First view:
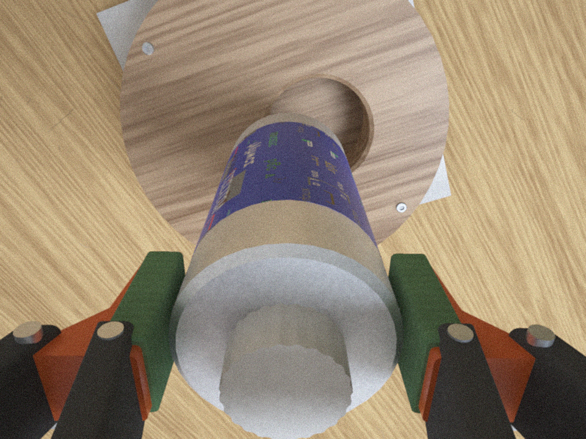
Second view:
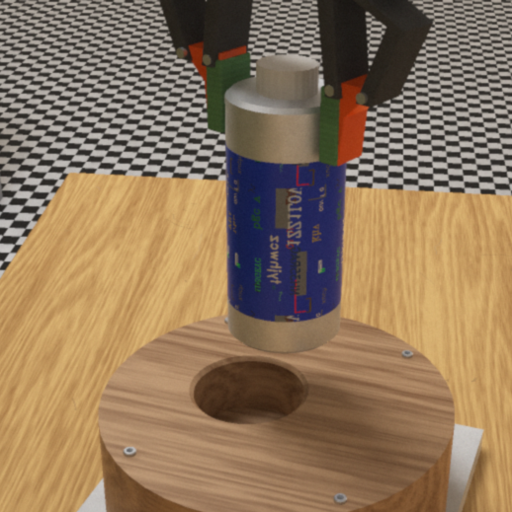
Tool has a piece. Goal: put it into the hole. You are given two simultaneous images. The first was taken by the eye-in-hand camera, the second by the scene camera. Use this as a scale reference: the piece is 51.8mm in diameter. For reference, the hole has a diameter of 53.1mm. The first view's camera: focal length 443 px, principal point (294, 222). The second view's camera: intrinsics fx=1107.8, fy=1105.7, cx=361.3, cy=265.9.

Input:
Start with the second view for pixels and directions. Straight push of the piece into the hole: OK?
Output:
Not yet. Swing the piece's rear end 3° nearer to the camera, pivoting on its leading end. Move the piece 16.3 mm to the left and 2.2 mm further from the camera. Then guide it straight in.
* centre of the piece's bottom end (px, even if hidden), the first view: (288, 169)
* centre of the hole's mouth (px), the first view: (317, 132)
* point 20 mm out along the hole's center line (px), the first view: (319, 142)
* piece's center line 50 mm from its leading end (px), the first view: (287, 220)
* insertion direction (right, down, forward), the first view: [0.02, -0.42, 0.91]
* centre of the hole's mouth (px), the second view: (249, 388)
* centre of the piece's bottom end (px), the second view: (284, 327)
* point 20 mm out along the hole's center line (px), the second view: (249, 353)
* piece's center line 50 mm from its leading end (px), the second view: (285, 228)
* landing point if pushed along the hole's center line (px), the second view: (283, 390)
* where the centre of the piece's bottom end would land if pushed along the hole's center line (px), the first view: (290, 148)
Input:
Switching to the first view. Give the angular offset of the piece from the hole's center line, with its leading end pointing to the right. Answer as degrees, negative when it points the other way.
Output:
-2
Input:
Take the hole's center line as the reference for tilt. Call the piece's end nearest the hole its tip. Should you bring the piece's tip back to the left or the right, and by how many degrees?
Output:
The right, 2°
